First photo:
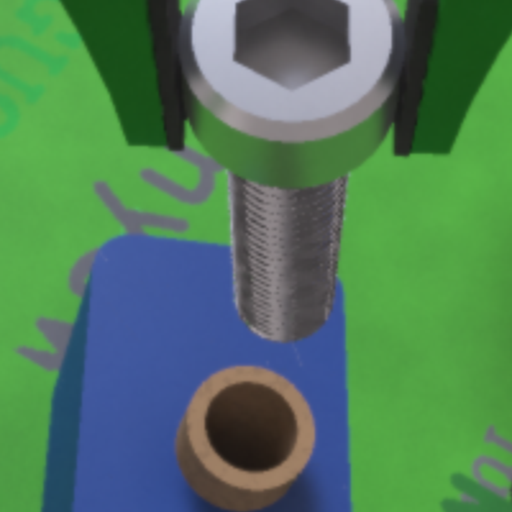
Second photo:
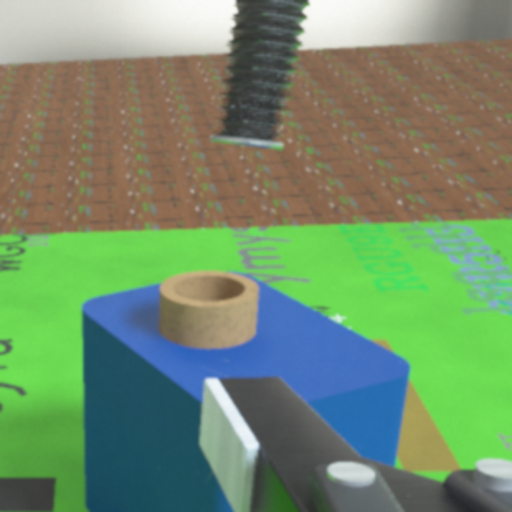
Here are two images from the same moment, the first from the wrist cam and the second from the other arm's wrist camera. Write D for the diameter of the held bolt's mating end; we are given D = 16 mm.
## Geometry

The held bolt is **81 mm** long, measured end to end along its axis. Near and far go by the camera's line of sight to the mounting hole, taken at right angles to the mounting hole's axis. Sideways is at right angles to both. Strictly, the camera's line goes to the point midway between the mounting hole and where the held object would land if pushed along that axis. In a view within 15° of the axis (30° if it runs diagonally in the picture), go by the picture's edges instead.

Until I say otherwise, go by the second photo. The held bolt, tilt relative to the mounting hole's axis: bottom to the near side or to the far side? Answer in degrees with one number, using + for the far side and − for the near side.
-14.6
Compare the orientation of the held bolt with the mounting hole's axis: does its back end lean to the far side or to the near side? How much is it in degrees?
Far side, 14.6 degrees
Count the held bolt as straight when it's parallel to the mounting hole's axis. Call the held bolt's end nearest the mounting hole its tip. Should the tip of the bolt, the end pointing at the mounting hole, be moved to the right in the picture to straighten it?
Yes
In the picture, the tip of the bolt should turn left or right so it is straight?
right
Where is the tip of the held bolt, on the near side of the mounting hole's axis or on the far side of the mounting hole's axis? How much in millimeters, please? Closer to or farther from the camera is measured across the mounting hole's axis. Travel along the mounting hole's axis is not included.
Near side, 4 mm
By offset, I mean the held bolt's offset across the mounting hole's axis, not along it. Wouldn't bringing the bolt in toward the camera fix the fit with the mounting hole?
No
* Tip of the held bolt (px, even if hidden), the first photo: [284, 296]
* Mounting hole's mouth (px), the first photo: [251, 426]
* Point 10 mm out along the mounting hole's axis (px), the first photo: [265, 402]
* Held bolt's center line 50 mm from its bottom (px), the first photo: [288, 158]
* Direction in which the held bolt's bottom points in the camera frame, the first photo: [-0.02, 0.47, 0.88]
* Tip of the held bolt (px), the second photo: [245, 145]
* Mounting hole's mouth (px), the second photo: [208, 288]
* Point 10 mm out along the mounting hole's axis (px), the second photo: [210, 246]
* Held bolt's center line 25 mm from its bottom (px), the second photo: [268, 19]
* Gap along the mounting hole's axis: 34 mm
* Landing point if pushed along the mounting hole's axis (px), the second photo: [236, 295]
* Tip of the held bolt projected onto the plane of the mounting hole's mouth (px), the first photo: [235, 386]
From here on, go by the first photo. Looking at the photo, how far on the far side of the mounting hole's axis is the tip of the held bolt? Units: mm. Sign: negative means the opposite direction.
5
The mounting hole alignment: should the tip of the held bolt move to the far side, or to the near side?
Near side
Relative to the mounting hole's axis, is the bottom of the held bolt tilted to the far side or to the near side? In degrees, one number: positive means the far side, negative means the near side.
13.7
